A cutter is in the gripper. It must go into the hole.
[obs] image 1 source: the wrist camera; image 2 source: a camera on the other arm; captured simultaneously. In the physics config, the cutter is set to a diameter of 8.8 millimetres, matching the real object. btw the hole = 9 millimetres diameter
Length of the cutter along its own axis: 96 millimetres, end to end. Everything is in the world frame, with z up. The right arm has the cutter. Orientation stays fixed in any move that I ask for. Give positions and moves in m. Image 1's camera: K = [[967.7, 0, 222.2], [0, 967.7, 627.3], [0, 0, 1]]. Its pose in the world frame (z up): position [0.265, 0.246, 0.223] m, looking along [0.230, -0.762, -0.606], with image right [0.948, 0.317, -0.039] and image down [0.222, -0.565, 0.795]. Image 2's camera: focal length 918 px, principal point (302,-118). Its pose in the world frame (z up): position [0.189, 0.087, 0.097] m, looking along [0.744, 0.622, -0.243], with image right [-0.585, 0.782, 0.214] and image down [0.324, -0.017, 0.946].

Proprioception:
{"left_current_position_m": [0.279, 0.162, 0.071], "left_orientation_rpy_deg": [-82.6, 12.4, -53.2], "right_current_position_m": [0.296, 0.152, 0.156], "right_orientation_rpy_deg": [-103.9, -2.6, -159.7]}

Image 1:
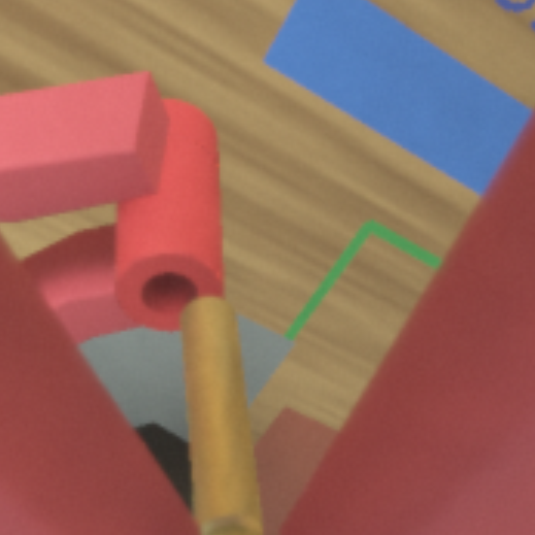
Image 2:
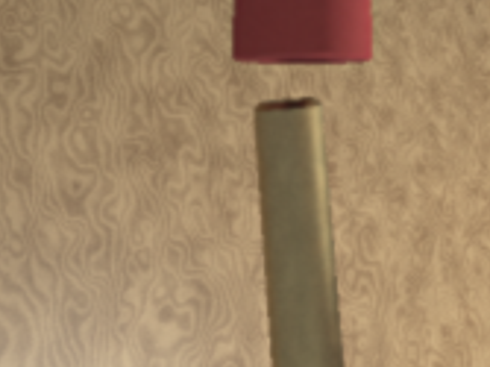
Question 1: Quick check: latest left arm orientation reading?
[-82.6, 12.4, -53.2]
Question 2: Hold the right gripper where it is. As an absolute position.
[0.296, 0.152, 0.156]
